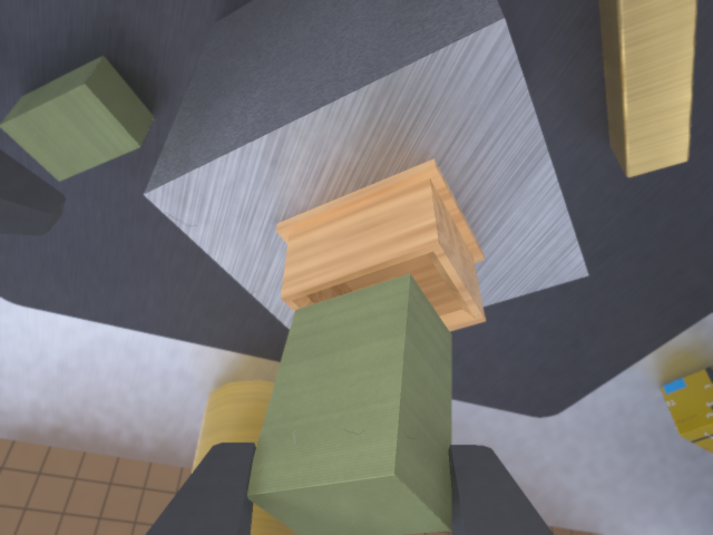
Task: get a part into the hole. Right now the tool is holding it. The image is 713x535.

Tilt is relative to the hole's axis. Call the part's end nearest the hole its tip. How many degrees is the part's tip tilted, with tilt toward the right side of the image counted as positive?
6.8°
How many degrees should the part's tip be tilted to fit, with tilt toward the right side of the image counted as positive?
-6.8°
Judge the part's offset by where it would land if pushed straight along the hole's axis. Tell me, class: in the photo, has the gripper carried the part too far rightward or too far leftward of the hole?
It has carried it too far leftward.
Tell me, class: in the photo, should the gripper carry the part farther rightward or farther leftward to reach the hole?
It should carry it farther rightward.
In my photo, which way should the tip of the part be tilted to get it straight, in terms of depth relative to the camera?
Toward the camera
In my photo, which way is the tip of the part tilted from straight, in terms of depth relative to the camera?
Away from the camera
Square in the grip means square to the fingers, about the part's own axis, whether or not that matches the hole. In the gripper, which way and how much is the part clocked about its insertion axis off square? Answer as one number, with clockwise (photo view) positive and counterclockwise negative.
-31.1°
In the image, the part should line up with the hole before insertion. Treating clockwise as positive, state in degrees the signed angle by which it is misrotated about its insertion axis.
-2.4°
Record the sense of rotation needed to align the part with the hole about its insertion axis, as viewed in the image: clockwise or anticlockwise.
clockwise
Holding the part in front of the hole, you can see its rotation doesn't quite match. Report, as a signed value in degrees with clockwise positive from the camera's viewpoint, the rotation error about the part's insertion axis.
-2.4 degrees
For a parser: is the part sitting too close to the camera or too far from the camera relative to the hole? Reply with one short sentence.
It is too close to the camera.
